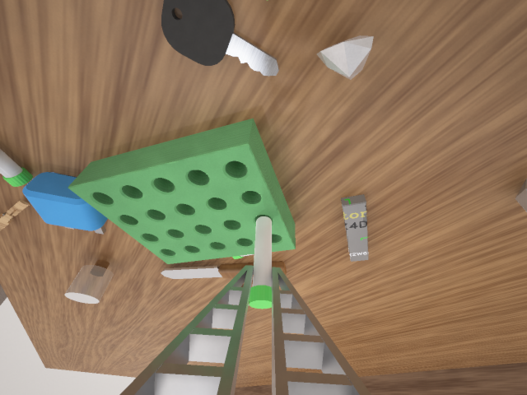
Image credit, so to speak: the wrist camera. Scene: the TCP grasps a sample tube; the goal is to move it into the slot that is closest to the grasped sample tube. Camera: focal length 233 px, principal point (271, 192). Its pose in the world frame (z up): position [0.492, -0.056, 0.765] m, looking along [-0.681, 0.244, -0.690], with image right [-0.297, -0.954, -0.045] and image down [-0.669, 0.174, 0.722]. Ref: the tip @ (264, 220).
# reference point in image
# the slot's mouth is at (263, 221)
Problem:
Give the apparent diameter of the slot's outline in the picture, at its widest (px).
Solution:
18
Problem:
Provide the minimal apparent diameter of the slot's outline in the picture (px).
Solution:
11
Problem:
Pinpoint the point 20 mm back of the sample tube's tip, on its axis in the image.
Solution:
(263, 249)
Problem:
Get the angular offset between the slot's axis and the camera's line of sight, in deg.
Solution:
54
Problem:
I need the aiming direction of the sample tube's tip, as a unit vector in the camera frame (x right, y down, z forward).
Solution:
[0.00, -0.72, 0.69]
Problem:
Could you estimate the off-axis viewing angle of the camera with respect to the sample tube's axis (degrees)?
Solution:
53
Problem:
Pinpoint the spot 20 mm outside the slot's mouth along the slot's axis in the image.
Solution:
(261, 248)
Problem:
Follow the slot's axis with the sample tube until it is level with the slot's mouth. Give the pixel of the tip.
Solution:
(264, 216)
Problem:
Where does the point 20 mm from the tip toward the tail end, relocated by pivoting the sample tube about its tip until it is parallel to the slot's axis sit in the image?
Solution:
(261, 249)
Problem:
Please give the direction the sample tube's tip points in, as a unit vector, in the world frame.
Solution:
[0.01, 0.04, -1.00]
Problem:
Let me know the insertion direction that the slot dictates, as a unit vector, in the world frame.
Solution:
[0.00, 0.00, -1.00]
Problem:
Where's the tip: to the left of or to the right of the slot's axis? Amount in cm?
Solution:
0.0 cm
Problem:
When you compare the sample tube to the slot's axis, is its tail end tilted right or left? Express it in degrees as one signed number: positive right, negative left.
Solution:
+3
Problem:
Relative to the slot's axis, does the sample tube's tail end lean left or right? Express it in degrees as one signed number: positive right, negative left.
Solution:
+3
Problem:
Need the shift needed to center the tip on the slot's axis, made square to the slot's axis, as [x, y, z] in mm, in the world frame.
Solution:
[-4.4, 2.0, 0.0]
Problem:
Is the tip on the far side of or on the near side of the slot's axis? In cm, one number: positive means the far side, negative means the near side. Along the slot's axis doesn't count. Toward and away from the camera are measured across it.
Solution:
-0.5
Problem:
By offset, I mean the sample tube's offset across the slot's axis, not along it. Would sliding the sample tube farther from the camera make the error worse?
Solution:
No
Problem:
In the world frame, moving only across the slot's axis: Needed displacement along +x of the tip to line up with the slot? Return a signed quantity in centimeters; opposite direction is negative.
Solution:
-0.4
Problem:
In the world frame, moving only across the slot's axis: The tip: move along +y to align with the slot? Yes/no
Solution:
yes
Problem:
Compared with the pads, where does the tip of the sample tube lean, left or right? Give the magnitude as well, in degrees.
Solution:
3 deg left
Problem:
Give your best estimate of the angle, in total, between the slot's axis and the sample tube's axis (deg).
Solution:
3
